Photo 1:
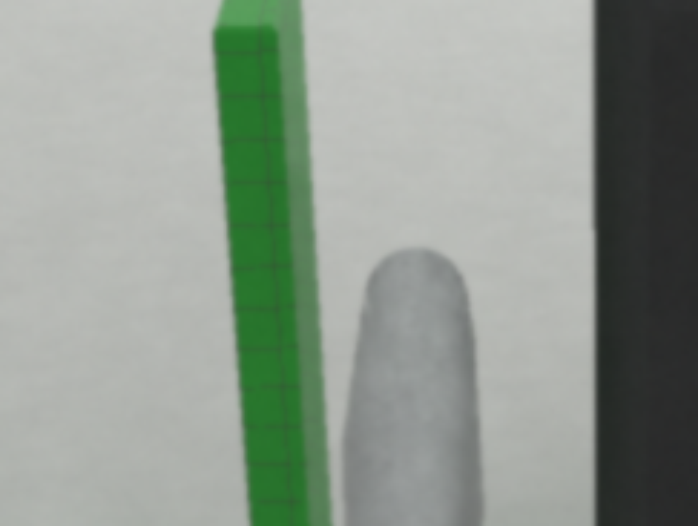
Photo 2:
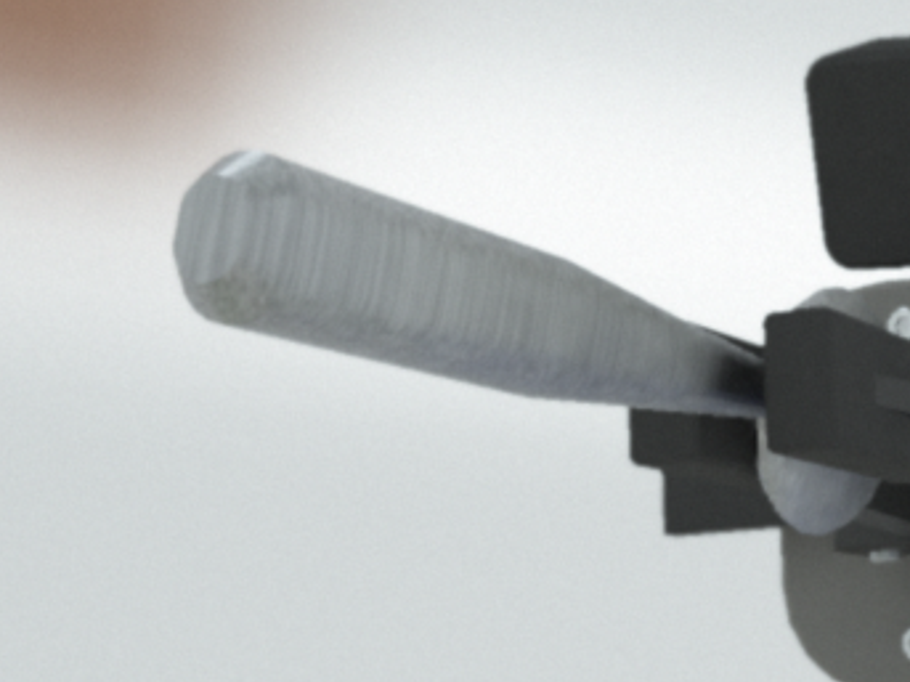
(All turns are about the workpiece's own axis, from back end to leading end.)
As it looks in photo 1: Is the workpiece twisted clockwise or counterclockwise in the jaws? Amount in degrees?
counterclockwise, 11.9°
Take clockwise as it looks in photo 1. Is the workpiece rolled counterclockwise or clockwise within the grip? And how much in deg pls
counterclockwise, 11.9°
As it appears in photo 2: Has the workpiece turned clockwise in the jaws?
yes
